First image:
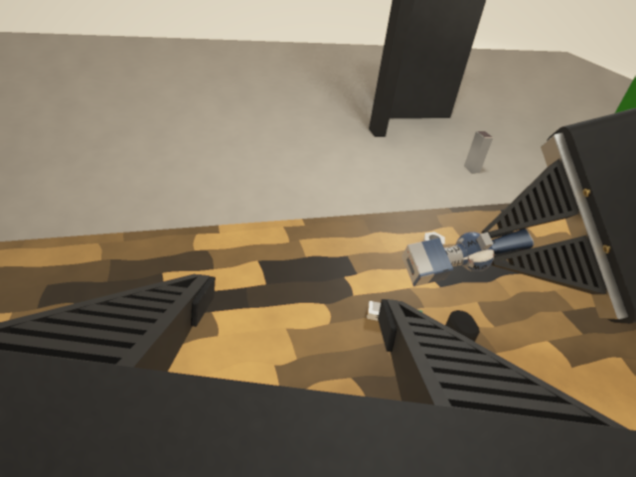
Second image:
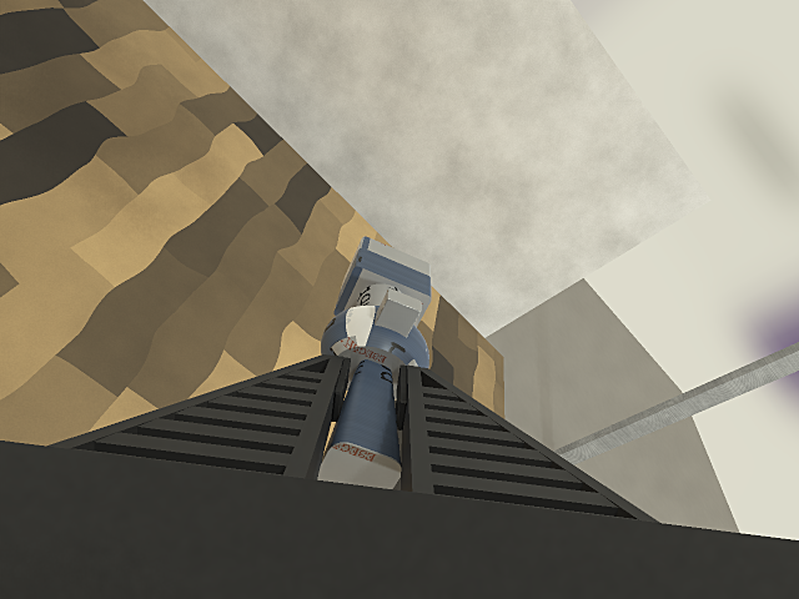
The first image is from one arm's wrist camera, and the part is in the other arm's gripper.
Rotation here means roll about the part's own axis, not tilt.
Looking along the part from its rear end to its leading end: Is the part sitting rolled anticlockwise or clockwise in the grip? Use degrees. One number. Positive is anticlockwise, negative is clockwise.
-17
